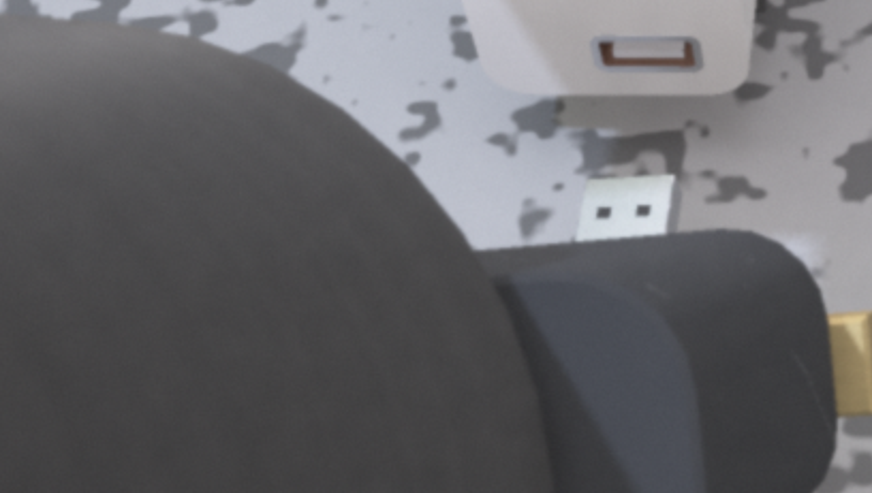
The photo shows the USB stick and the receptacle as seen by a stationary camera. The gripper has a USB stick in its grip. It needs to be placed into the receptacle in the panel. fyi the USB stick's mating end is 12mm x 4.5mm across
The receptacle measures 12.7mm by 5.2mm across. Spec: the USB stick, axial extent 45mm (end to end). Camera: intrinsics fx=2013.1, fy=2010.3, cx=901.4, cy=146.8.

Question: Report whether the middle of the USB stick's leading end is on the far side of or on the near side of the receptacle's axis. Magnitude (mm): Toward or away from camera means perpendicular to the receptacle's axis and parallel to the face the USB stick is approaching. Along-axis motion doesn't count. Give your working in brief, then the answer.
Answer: Tip at (634, 186), receptacle at (647, 54)
Gap along the axis ≈ 19.8 mm
Pushed straight in, it lands at (651, 71)
Its miss has a component of 16.4 px to the far side
Scale that way ≈ 4.75 px/mm
Offset = 16.4 / 4.75 = 3.5 mm
So: Far side, 3.5 mm
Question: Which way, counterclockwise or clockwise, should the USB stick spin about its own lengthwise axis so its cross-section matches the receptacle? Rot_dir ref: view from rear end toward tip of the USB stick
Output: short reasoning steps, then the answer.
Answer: Across its tip, its midline runs from (590, 188) to (678, 183)
Matched to the receptacle, that would run from (589, 184) to (680, 187)
So it's rolled about 8° counterclockwise
So: Clockwise
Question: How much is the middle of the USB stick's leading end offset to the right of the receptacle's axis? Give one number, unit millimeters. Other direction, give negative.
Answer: 0.9
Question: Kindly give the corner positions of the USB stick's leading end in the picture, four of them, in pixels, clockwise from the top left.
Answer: (585, 178), (674, 173), (683, 193), (595, 198)
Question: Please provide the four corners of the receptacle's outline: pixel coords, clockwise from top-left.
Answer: (597, 41), (691, 41), (695, 66), (603, 66)
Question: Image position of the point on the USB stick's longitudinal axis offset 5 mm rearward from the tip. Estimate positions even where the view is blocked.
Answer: (629, 217)
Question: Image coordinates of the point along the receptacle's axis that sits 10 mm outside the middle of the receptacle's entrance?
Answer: (638, 110)
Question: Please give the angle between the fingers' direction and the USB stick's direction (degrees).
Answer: 52 deg
